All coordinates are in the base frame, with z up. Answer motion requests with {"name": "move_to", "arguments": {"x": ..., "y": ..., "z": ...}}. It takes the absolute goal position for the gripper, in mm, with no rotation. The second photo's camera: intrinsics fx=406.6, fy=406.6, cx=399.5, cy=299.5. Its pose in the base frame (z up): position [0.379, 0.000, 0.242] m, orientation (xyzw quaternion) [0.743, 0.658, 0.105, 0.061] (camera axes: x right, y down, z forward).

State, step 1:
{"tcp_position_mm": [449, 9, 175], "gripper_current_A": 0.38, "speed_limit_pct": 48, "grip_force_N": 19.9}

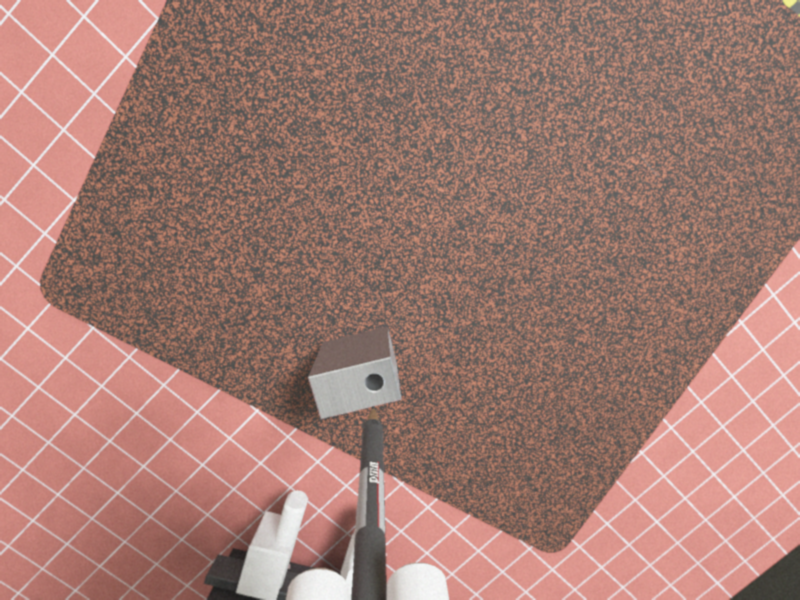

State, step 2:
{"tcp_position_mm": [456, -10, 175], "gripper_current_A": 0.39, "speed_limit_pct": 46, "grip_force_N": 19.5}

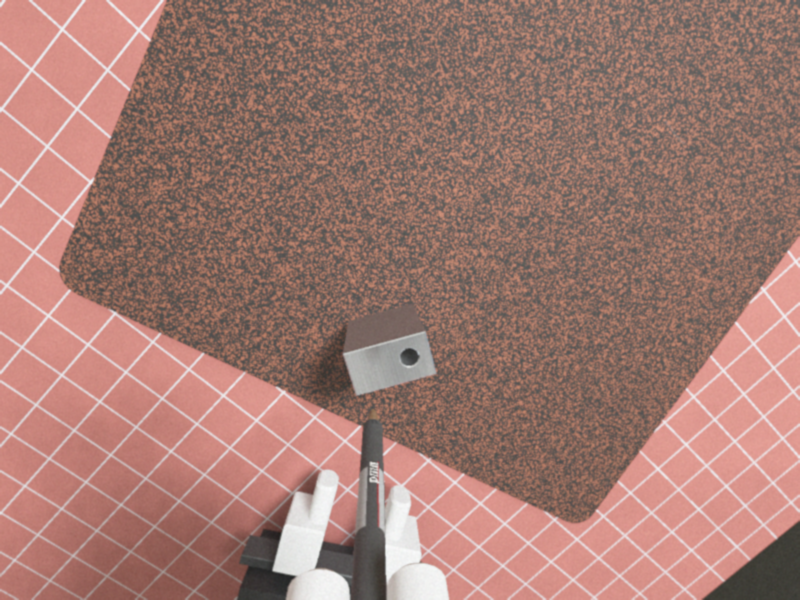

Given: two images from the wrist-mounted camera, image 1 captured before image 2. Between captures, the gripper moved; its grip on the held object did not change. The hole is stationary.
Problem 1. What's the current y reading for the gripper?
-10 mm

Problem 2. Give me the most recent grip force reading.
19.5 N
